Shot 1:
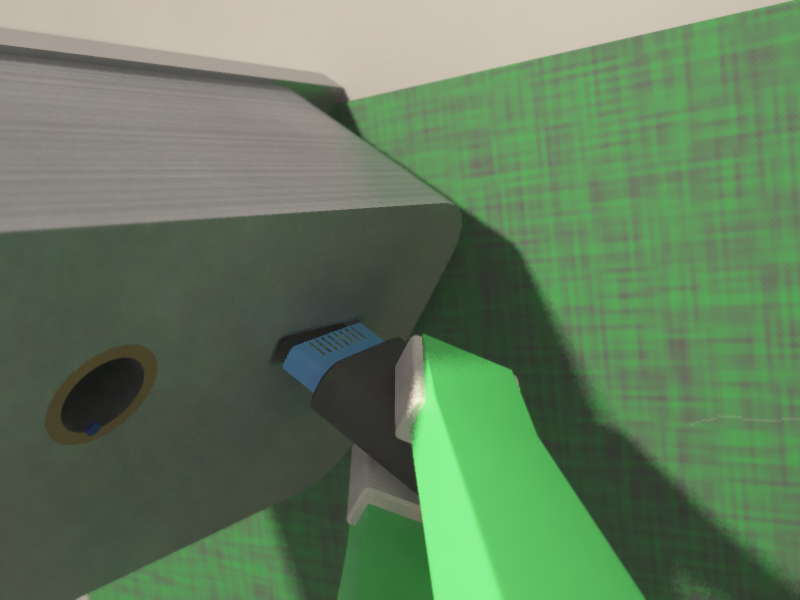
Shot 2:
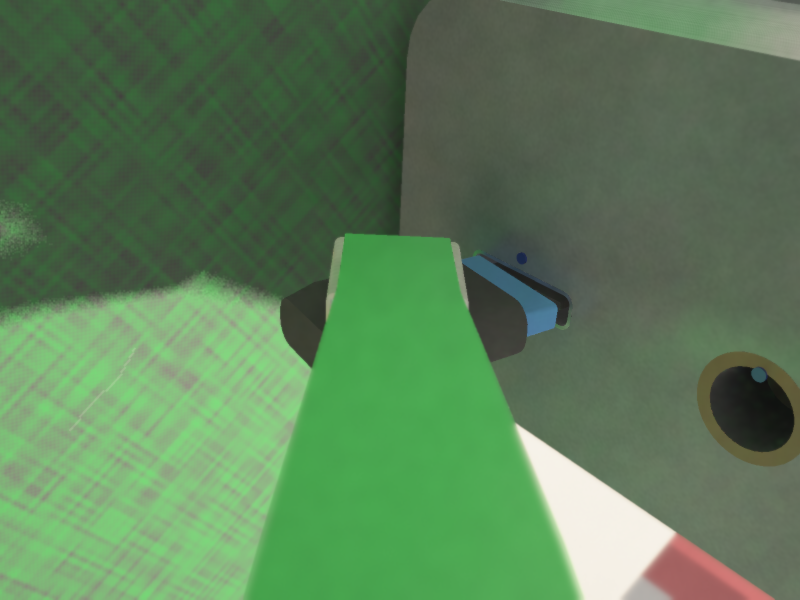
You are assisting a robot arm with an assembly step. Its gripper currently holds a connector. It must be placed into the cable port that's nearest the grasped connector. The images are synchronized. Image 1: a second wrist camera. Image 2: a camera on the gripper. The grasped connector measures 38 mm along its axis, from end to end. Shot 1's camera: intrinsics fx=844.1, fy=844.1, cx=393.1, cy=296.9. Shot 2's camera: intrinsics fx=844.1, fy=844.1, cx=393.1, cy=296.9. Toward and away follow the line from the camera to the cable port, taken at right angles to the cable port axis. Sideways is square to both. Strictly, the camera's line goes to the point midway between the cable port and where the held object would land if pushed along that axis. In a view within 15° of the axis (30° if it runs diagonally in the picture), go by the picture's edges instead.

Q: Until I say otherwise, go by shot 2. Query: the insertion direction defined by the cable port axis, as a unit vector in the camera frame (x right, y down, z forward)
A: [0.79, -0.26, 0.56]
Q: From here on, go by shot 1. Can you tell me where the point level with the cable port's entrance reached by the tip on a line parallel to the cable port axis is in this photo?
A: [318, 339]
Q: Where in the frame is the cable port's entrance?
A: [318, 339]
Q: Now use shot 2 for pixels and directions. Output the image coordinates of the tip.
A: [514, 290]
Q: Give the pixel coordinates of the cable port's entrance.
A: [519, 288]
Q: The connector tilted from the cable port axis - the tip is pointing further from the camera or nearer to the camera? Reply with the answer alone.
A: Nearer
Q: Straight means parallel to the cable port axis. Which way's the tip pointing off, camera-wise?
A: Toward the camera.
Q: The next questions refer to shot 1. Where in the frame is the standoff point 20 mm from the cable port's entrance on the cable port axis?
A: [404, 413]
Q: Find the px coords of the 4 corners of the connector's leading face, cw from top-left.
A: [291, 345], [361, 320], [350, 341], [280, 369]
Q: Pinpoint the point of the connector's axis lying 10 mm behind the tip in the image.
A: [368, 378]
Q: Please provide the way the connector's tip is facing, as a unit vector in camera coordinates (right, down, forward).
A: [-0.77, -0.55, 0.33]
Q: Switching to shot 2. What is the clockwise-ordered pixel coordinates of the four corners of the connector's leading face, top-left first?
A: [477, 253], [559, 304], [555, 330], [475, 276]
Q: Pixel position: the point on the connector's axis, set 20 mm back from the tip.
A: [414, 318]
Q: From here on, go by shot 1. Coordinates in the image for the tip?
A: [322, 343]
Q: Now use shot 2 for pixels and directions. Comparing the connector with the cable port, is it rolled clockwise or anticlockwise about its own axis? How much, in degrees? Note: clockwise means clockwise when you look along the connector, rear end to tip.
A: 1 degree clockwise
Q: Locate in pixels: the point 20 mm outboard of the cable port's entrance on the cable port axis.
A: [427, 321]
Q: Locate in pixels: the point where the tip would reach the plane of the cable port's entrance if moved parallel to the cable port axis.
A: [519, 288]
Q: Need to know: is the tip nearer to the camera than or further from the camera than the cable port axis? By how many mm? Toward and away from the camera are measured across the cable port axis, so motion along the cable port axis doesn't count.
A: 0.1 mm nearer
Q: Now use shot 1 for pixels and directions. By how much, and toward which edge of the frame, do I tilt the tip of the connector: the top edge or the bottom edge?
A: 3° toward the top edge
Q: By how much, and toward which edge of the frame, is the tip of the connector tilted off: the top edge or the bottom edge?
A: 3° toward the bottom edge
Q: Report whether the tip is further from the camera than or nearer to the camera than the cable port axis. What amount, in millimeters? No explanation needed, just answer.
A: 0.1 mm nearer
